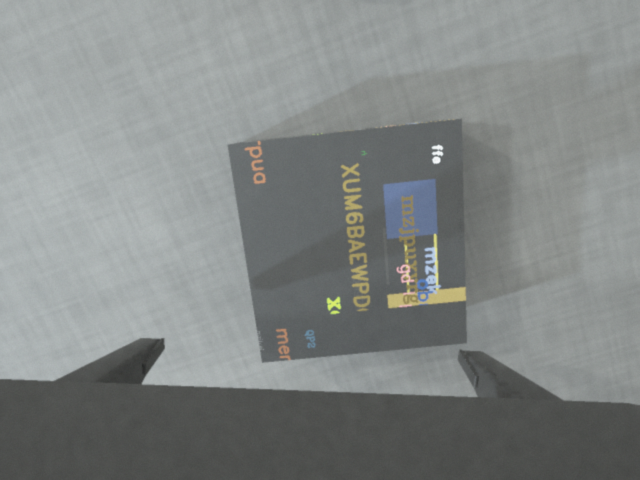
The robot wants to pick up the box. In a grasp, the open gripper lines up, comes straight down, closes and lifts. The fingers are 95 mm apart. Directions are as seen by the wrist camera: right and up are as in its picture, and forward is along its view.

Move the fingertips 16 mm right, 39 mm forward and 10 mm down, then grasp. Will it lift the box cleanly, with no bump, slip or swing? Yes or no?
No
